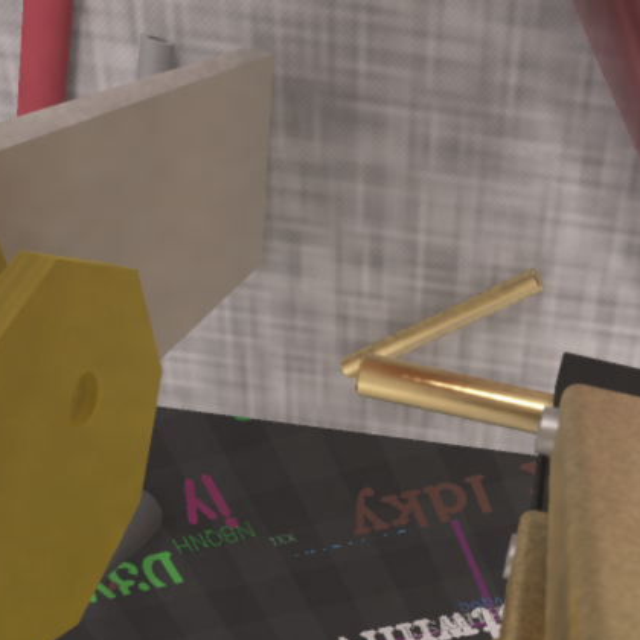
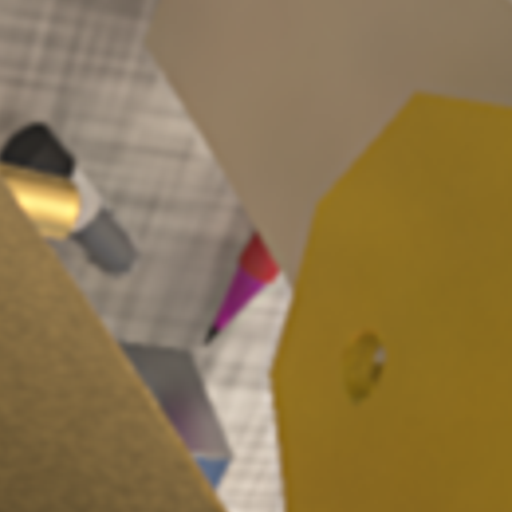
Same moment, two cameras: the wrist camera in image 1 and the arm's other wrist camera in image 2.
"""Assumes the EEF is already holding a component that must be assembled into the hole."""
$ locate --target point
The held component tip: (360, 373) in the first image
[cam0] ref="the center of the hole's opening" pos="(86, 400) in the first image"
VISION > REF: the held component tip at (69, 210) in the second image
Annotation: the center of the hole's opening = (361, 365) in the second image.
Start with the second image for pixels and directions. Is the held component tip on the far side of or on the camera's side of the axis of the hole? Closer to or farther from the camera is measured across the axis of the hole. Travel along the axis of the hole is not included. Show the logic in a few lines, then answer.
The second image: tip at (69, 210), hole at (361, 365)
The first image: tip at (360, 373), hole at (86, 400)
Let g be the gap along the axis, d the offset away from the second image's camera, and s the offset downward in the second image
s ≈ -9.7 mm
In the second image it looks 34.8 mm out along the axis: 0.82 g + 0.58 d + 0.02 s = 34.8
In the first image it looks -12.4 mm across the axis (down is positive): -0.89 d - 0.45 s = -12.4
Solving: g = 29.4 mm, d = 18.8 mm
Answer: far side

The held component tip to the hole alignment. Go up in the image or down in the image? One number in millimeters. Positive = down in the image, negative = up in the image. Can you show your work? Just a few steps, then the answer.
Tip at (69, 210), hole at (361, 365)
Gap along the axis ≈ 29.6 mm
Pushed straight in, it lands at (292, 261)
Its miss has a component of 87.5 px up in the image
Scale that way ≈ 9.03 px/mm
Offset = 87.5 / 9.03 = 9.7 mm
Answer: 9.7

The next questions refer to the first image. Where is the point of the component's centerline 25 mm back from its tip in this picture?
(524, 409)

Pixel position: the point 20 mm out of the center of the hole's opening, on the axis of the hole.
(245, 434)

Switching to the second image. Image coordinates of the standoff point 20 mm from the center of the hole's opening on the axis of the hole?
(202, 334)

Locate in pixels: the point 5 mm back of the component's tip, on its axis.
(28, 201)

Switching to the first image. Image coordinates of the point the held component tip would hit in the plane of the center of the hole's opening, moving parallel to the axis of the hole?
(159, 328)

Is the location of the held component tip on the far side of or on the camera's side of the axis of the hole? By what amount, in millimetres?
far side, 17.7 mm

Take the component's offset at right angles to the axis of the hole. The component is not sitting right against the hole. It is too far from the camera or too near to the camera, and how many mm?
Too far from the camera, by 17.7 mm.
